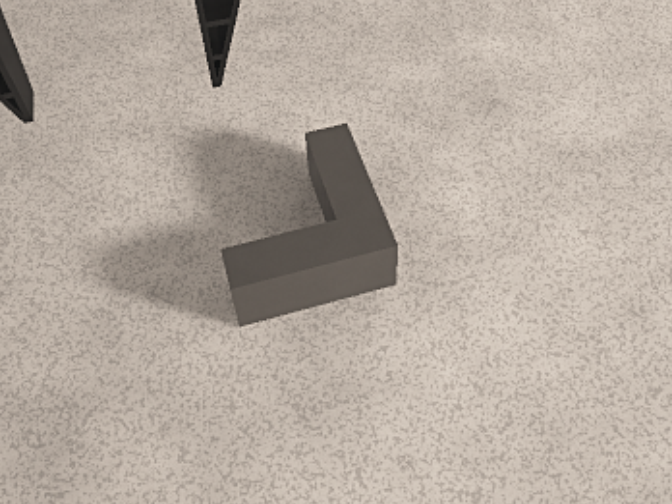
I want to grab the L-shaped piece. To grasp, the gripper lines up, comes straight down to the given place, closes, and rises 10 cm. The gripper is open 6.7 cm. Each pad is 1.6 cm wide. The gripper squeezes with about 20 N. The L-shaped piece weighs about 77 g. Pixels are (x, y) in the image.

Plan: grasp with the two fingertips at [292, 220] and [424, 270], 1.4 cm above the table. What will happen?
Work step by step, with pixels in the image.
Way in: clear.
The fingers overlap it by 1.7 cm from their tips.
Width at the pads: 4.1 cm
Once gripped, the pads press on it about 20° from head-on.
Weight: about 77 g
Center of mass: [325, 232], 1.7 cm horizontally from the middle of where it's gripped
The pads can hold that.
Answer: It's held firmly, and lifts cleanly.
